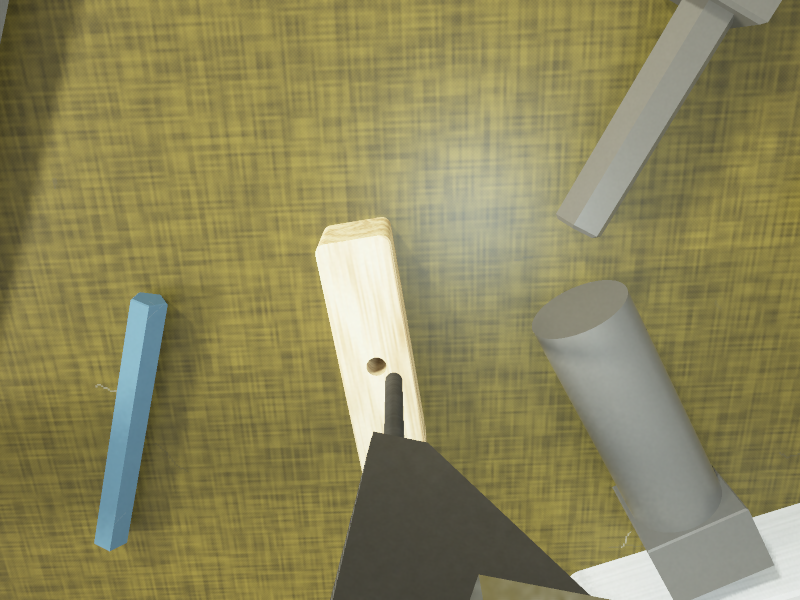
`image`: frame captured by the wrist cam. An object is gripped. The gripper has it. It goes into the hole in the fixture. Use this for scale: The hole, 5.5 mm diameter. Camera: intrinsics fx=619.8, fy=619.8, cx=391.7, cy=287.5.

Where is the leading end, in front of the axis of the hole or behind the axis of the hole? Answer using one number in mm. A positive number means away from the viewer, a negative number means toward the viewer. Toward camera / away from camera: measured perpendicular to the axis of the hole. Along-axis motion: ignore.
-1.3
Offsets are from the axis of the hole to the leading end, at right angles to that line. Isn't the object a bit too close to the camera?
Yes
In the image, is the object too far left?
No
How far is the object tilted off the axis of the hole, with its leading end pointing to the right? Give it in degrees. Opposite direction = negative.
0
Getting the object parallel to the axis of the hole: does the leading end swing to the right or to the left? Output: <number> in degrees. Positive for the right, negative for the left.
0
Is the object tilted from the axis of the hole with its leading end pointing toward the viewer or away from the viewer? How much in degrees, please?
1° away
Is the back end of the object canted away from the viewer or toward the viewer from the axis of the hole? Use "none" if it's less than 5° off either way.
none
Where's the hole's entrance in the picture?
(376, 366)
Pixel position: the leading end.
(393, 380)
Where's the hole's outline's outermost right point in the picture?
(386, 366)
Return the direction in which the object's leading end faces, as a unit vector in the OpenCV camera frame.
[0.00, -0.31, 0.95]
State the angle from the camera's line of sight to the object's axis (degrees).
27
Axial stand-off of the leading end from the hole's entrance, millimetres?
10.3 mm
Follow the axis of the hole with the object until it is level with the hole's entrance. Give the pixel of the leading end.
(393, 362)
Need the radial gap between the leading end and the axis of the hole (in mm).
4.8
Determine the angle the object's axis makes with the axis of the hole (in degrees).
1
